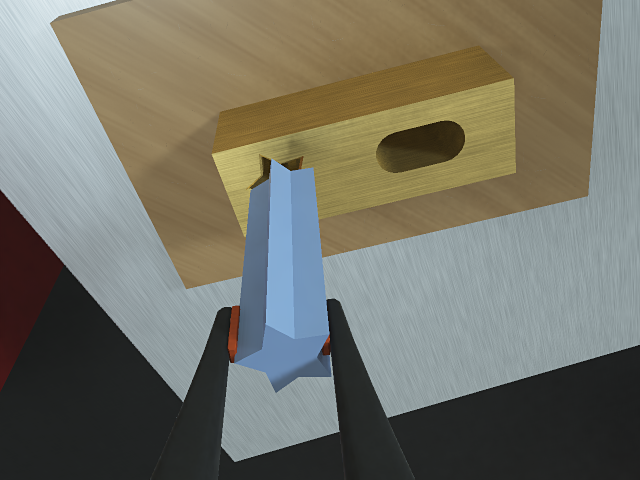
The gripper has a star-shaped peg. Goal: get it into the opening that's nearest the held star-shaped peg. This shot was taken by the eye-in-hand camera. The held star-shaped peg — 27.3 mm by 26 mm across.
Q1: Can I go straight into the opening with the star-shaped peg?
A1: No. Turn the star-shaped peg 11° anticlockwise, as seen from its rear end. Shift the star-shaped peg 2.4 mm to the left and 10.4 mm away from the viewer. Then slide it straight in.
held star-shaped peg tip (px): [285, 187]
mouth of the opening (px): [280, 181]
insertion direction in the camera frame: [-0.07, -0.58, 0.81]
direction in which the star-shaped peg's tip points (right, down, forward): [-0.06, -0.59, 0.81]
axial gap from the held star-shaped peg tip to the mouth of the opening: 23.4 mm
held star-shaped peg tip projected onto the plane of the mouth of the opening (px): [284, 161]
